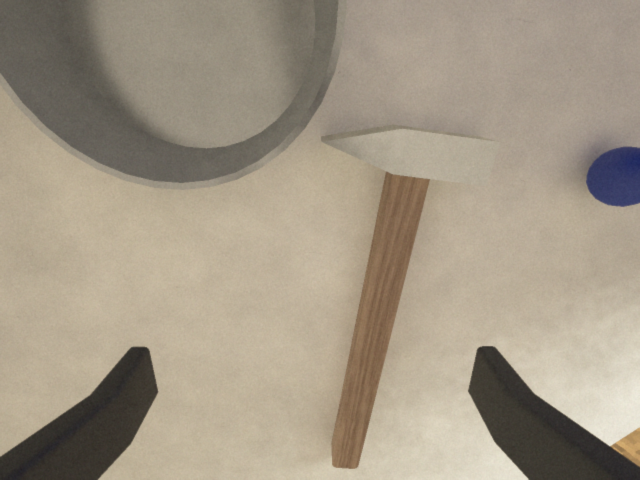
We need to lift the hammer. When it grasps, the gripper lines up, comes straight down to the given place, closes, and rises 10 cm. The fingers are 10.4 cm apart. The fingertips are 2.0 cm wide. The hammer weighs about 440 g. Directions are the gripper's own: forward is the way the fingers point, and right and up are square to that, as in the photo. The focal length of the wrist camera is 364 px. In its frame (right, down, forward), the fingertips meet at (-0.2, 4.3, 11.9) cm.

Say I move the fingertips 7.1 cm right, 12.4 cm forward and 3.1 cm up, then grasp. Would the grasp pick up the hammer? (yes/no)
yes

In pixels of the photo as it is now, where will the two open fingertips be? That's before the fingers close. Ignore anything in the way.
(345, 185) and (514, 186)

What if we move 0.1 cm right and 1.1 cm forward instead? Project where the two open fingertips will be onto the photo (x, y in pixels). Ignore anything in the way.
(169, 349) and (463, 349)

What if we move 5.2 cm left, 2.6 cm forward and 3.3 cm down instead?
(69, 389) and (314, 389)
